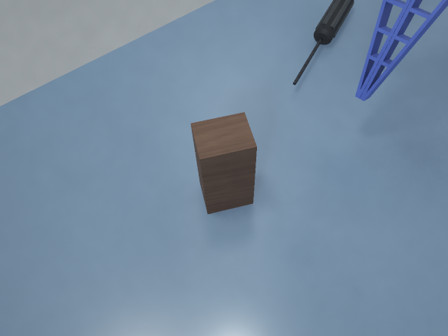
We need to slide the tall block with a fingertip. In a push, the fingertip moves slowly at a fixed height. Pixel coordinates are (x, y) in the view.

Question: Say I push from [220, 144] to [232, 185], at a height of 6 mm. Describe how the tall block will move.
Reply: It slides, and turns clockwise by about 20° (seen from above).
